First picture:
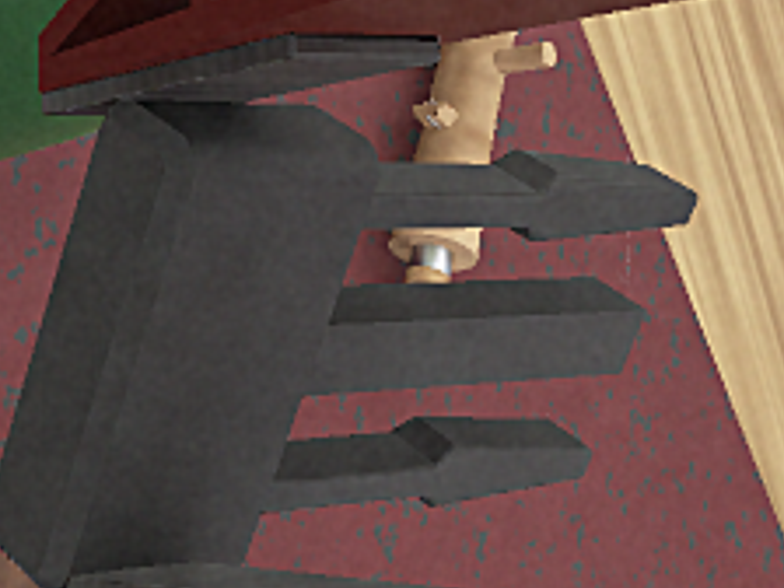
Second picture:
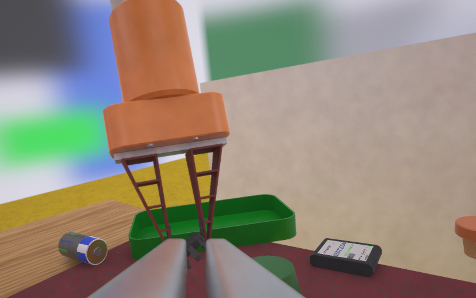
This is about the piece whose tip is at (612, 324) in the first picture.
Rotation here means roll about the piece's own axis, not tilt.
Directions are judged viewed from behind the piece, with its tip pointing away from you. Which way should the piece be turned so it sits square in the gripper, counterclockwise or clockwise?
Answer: counterclockwise
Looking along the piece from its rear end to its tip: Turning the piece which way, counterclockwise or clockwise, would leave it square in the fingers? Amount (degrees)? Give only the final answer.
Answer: counterclockwise, 30°
